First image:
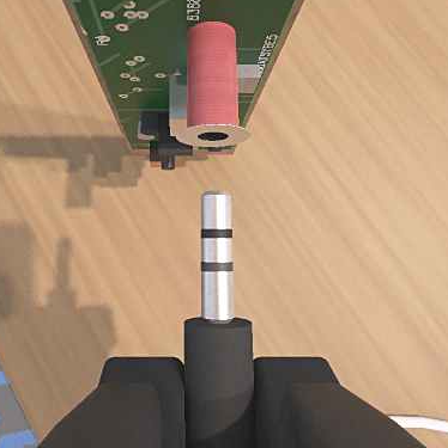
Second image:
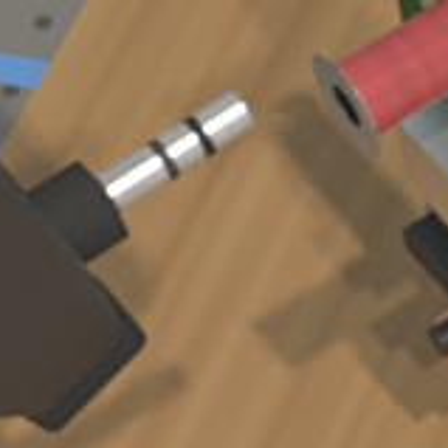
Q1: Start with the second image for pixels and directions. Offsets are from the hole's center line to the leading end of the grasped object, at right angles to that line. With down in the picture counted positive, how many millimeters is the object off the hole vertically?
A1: -4 mm
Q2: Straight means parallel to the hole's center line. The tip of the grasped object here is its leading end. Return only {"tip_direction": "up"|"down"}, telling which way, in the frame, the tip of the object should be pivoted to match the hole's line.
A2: {"tip_direction": "down"}
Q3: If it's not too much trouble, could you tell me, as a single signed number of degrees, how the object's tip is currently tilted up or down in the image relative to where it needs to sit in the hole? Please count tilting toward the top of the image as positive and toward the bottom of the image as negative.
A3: +1.8°
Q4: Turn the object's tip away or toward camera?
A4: away
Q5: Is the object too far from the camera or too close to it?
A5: Too close to the camera, by 5 mm.
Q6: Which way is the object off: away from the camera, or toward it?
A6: toward
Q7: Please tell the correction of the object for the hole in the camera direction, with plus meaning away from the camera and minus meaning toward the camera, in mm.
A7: +5 mm
